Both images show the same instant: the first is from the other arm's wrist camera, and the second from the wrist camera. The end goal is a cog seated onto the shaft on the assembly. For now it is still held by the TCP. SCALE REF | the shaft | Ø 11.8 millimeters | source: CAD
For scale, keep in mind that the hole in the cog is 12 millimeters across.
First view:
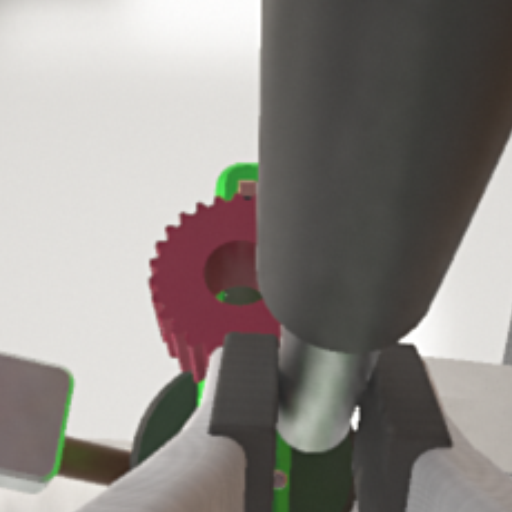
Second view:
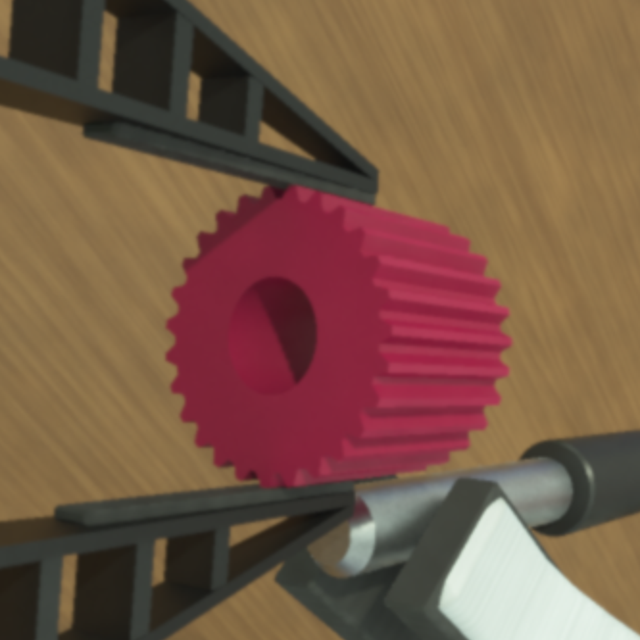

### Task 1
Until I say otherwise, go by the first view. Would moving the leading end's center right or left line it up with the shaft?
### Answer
right
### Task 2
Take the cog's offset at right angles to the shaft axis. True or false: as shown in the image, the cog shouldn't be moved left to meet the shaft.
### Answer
True
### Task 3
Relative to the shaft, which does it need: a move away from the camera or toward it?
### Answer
toward
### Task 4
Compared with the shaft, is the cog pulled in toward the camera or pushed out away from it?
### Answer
Pushed out
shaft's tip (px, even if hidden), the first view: (312, 418)
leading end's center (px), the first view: (240, 272)
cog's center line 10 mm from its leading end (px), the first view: (240, 296)
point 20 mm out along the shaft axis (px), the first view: (304, 450)
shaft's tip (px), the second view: (327, 534)
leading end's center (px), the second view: (405, 345)
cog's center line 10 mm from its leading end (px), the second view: (340, 340)
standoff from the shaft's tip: 2.1 mm
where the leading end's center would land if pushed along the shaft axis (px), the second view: (418, 346)
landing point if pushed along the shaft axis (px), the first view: (239, 266)
